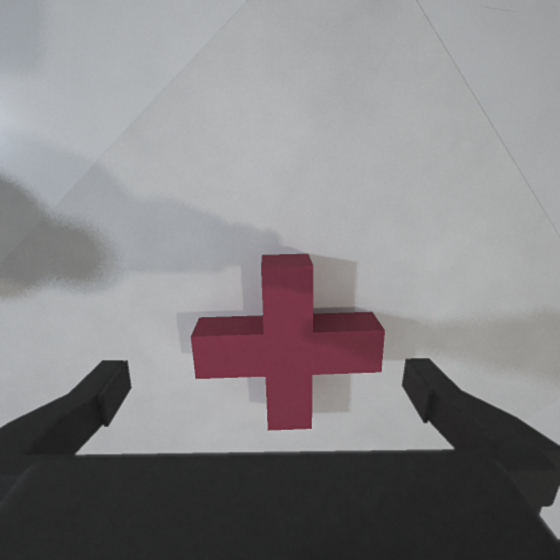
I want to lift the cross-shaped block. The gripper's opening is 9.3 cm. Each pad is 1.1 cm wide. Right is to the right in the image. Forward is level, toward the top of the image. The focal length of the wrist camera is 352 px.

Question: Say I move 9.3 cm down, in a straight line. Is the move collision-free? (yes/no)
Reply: no
